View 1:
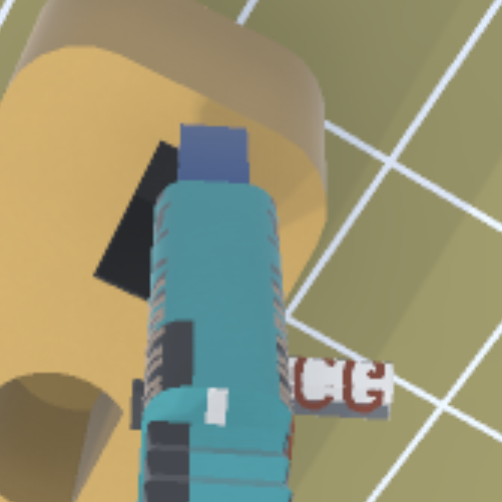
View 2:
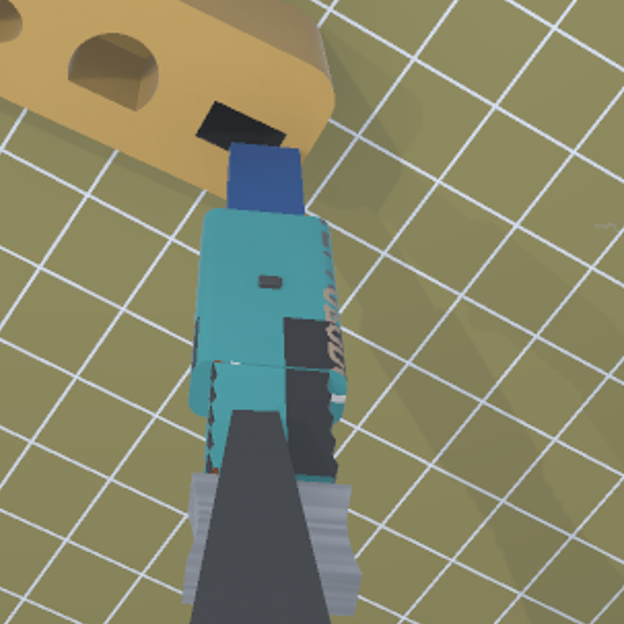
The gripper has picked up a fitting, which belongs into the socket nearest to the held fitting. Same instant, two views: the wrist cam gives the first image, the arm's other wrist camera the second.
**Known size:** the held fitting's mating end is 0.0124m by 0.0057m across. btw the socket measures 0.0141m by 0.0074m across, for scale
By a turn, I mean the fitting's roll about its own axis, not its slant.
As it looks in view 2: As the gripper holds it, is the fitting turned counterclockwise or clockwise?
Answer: clockwise

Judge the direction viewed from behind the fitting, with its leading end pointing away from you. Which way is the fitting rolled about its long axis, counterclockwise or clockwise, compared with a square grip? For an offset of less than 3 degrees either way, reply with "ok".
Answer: clockwise
